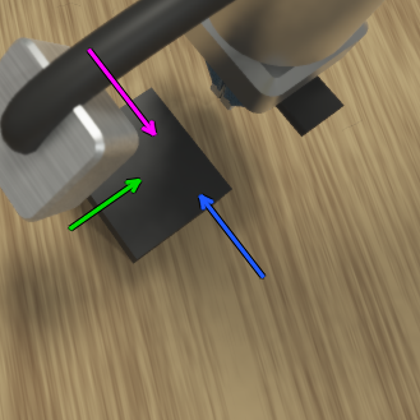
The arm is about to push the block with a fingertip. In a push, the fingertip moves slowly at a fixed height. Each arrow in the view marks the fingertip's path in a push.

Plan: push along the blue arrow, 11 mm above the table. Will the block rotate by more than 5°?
Yes.
